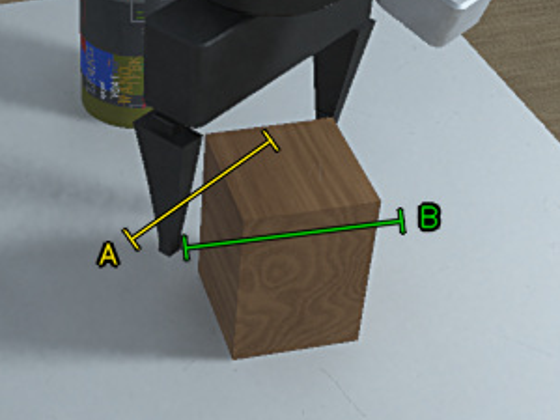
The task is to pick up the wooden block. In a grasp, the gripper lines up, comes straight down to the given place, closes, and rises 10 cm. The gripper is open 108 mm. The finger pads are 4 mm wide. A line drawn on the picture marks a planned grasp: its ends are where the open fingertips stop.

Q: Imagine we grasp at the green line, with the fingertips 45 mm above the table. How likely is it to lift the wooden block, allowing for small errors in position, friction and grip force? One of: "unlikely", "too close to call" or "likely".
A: likely
